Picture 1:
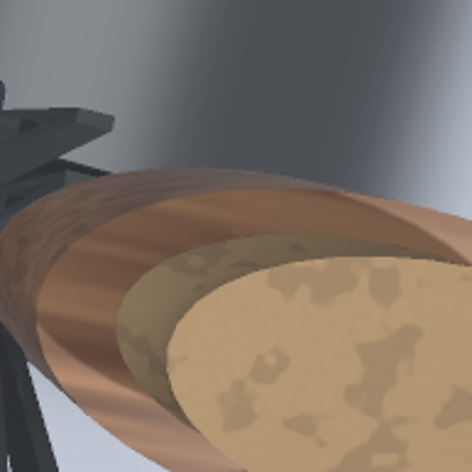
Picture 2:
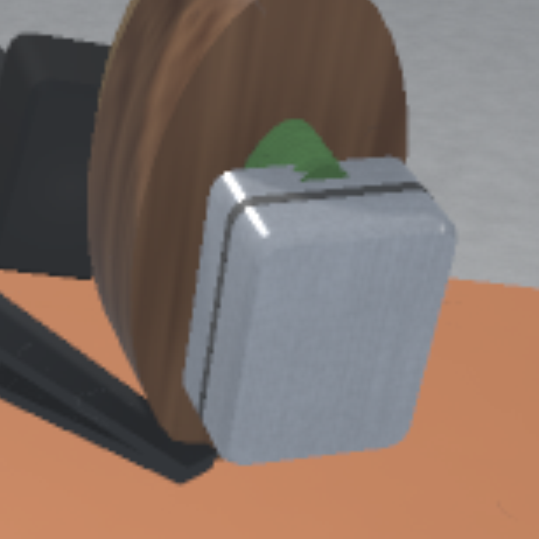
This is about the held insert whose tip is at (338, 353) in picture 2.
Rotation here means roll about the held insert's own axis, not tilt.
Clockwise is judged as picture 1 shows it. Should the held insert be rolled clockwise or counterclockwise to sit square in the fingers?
Counterclockwise

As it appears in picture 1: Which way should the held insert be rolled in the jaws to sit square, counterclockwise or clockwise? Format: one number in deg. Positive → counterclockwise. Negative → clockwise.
+12

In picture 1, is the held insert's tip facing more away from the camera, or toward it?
Away

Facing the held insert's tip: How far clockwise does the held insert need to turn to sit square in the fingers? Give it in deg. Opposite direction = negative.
+12

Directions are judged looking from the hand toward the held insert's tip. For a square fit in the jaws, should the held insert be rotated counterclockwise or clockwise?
Counterclockwise
